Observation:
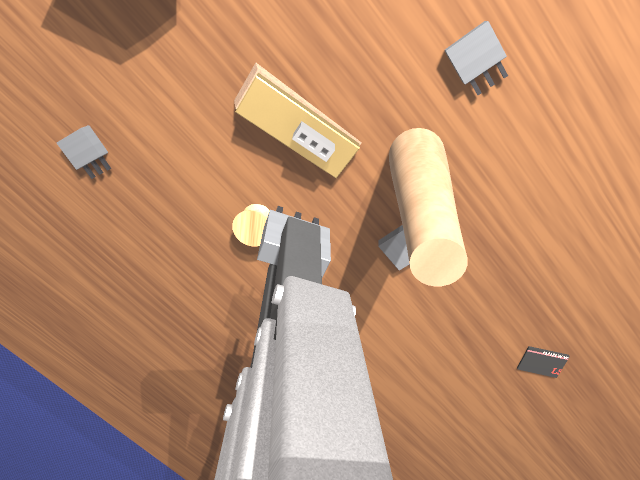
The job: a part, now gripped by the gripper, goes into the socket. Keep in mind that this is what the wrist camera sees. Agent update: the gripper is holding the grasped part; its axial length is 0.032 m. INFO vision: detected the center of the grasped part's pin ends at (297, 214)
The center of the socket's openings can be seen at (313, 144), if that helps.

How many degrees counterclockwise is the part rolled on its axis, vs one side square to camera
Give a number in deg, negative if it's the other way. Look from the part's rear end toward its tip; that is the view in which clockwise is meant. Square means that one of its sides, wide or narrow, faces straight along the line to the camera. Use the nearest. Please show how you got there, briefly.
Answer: Across its tip, its midline runs from (277, 207) to (318, 221)
Square to the camera, that would run from (276, 212) to (319, 216)
So it's rolled about 15° clockwise
Final answer: -15
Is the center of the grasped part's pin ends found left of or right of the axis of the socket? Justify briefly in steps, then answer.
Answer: Tip at (297, 214), socket at (313, 144)
Gap along the axis ≈ 89.5 mm
Pushed straight in, it lands at (308, 141)
Its miss has a component of 5.3 px left
Scale that way ≈ 1.66 px/mm
Offset = 5.3 / 1.66 = 3.2 mm
Final answer: left
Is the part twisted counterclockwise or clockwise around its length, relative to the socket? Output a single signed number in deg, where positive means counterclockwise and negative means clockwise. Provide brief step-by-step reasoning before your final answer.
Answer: Across its tip, its midline runs from (277, 207) to (318, 221)
Matched to the socket, that would run from (279, 203) to (315, 224)
So it's rolled about 14° counterclockwise
Final answer: 14
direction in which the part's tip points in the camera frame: [0.00, -0.57, 0.82]
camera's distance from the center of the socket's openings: 25.9 cm
